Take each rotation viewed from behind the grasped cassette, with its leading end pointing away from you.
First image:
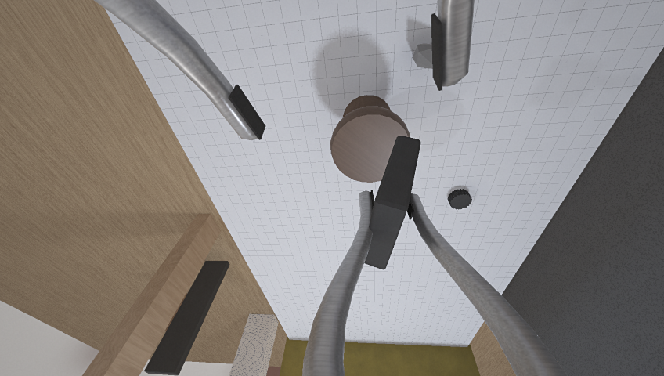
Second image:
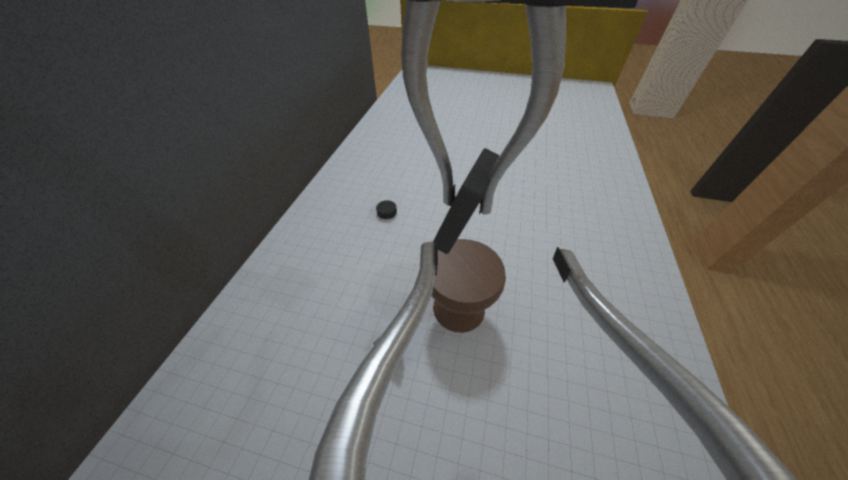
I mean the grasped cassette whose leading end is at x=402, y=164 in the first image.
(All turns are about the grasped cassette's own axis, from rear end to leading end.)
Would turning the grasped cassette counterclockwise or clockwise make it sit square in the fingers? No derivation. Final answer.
Clockwise

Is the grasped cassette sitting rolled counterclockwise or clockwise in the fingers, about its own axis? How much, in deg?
Counterclockwise, 19 degrees

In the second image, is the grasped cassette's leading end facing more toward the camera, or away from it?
Toward
